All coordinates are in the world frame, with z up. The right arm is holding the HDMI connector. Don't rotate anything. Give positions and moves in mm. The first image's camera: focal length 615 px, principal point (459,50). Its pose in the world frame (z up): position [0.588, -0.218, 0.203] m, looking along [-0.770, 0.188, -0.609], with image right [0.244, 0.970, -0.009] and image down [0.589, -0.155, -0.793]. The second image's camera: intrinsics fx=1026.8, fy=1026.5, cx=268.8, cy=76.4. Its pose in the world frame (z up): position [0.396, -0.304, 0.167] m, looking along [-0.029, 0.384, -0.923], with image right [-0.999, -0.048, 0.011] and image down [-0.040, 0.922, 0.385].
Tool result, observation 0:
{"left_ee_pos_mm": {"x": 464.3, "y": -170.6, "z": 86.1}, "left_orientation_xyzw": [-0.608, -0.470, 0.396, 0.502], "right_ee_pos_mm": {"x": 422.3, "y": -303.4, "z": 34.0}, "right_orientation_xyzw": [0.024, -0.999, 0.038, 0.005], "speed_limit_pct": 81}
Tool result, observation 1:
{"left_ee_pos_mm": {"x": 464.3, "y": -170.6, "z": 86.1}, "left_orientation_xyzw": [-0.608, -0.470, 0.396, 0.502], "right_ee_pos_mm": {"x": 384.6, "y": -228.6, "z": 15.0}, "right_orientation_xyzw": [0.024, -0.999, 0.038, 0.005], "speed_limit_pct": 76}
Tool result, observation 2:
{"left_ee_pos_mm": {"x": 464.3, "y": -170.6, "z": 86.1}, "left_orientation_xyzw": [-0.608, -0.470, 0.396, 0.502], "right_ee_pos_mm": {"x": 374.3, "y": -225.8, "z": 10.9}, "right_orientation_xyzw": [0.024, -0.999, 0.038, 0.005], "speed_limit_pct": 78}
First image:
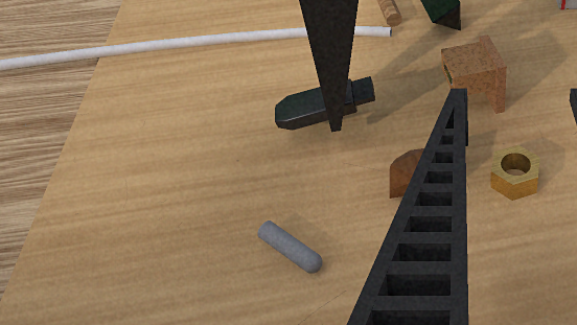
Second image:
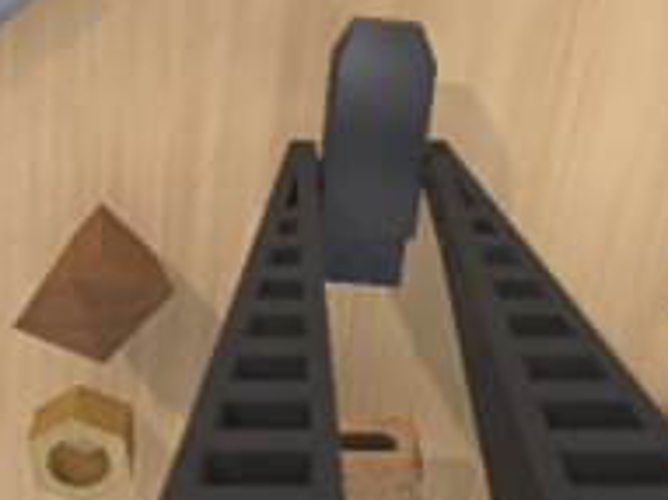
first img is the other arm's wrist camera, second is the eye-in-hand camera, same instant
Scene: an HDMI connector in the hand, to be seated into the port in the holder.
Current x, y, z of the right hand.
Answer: {"x": 374.3, "y": -225.8, "z": 10.9}
